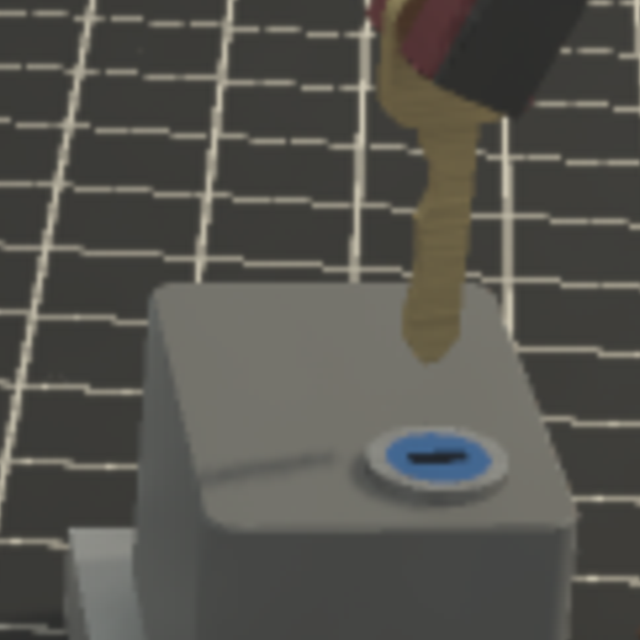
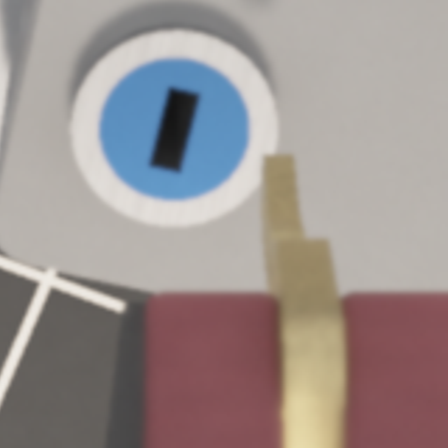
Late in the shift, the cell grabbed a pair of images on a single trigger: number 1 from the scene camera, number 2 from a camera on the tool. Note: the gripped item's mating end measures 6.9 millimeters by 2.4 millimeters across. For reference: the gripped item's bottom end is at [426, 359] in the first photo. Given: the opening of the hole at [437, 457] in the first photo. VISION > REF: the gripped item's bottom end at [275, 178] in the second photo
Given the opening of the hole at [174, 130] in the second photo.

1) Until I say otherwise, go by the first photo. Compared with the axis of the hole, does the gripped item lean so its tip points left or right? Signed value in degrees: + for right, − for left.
-0.7
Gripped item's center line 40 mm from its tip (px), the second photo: [303, 399]
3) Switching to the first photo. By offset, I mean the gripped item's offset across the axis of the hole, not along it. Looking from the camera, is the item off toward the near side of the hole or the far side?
Far side
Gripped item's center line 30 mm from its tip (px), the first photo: [448, 131]
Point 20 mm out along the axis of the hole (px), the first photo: [450, 304]
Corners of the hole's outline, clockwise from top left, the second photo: [168, 85], [201, 93], [180, 173], [148, 166]
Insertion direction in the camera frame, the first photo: [-0.08, 0.97, 0.24]
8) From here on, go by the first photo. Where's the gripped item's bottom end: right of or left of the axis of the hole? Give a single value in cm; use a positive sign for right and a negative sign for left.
-0.23
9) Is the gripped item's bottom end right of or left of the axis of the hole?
Left
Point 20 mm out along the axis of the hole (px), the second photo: [181, 216]
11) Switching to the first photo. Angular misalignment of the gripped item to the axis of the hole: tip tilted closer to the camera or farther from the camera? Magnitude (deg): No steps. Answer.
Farther, 1.2°
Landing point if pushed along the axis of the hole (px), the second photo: [268, 141]
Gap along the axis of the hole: 0.91 cm
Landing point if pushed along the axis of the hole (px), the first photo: [421, 428]
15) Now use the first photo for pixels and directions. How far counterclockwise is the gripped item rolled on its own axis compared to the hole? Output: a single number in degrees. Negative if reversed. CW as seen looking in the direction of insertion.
+13.6
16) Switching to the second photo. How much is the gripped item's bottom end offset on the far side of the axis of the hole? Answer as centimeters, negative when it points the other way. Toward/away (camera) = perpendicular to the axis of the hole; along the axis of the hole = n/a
+0.21
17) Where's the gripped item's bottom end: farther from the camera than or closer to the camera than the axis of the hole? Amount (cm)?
Farther, 0.21 cm
